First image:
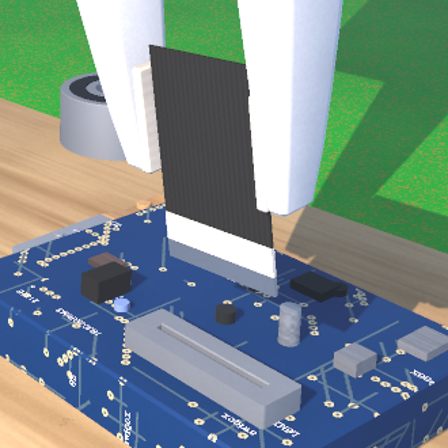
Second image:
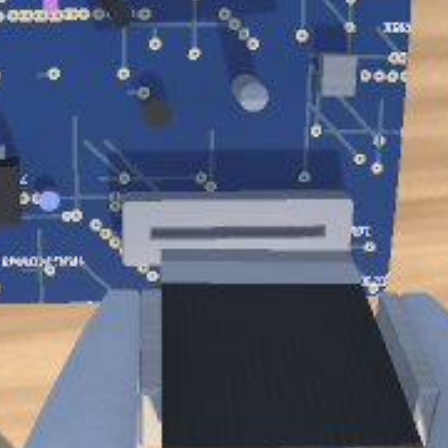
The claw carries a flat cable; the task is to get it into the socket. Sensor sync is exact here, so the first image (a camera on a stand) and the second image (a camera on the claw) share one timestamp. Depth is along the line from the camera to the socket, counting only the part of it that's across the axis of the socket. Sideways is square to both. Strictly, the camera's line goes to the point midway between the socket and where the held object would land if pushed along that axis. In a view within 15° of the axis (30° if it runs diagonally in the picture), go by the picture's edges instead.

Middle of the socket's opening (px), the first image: (209, 353)
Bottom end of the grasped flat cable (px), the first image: (221, 274)
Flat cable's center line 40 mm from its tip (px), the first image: (204, 83)
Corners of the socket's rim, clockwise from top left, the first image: (155, 326), (161, 323), (267, 383), (261, 386)
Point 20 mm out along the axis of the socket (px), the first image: (213, 262)
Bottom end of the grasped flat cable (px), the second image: (255, 251)
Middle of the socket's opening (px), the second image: (239, 232)
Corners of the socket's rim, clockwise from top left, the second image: (151, 228), (324, 226), (324, 236), (151, 238)
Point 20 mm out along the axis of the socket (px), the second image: (261, 279)
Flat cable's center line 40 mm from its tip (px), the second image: (288, 417)
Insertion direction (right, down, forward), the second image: [-0.04, -0.36, 0.93]
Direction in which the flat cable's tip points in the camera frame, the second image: [0.03, -0.46, 0.89]
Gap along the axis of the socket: 16.3 mm
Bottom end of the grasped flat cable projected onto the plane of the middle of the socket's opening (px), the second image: (238, 216)
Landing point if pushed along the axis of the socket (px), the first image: (217, 348)

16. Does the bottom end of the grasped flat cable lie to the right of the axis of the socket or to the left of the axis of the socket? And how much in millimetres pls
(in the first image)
Right, 1.6 mm

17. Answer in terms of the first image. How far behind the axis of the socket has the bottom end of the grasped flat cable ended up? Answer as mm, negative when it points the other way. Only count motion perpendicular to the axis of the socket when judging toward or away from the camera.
2.3

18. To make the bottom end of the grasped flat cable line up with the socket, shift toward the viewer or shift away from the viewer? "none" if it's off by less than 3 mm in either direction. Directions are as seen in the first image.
none

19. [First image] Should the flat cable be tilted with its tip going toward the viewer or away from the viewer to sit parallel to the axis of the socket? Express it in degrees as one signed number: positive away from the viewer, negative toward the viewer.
-1.7

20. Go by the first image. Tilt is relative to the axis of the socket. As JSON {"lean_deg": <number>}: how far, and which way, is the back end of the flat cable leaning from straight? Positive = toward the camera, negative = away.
{"lean_deg": 1.7}

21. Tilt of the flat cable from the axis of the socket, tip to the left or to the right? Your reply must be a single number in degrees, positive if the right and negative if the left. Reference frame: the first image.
7.1
